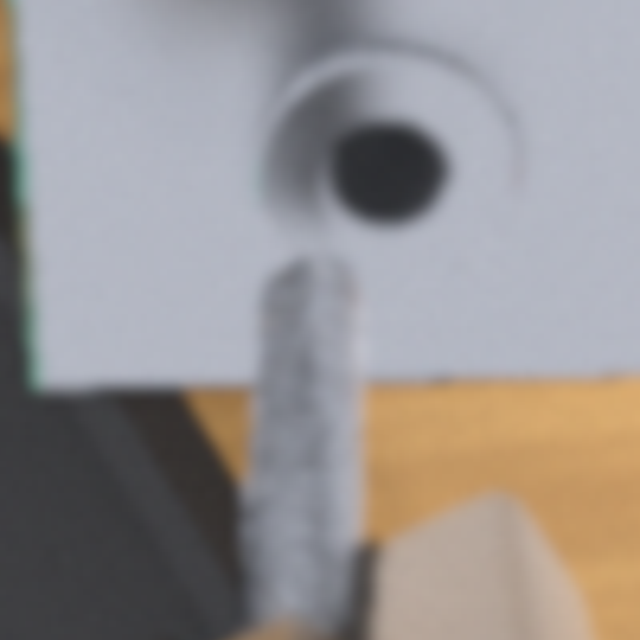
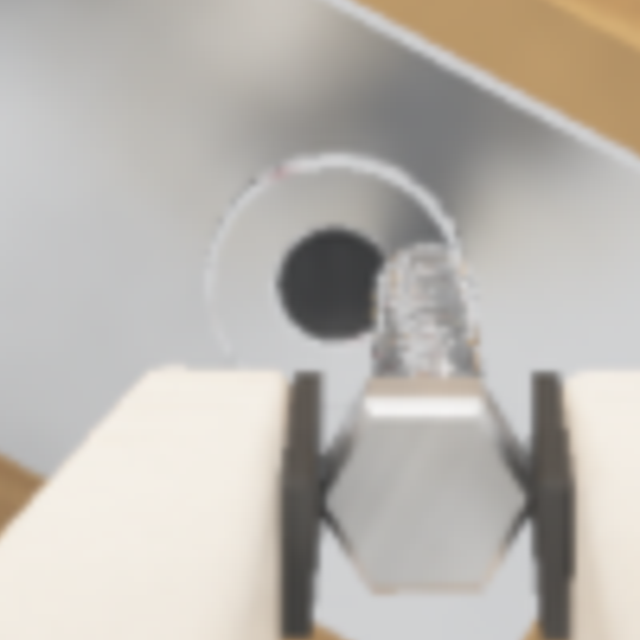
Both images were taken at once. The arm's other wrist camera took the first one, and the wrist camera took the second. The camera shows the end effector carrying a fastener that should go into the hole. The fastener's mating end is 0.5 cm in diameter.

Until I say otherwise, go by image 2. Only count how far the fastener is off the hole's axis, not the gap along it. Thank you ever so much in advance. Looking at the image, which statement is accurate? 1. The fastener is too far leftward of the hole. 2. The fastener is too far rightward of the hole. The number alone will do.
2

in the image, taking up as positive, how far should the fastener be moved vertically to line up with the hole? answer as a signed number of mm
-1.1 mm

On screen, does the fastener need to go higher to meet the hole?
No

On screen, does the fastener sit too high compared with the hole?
Yes
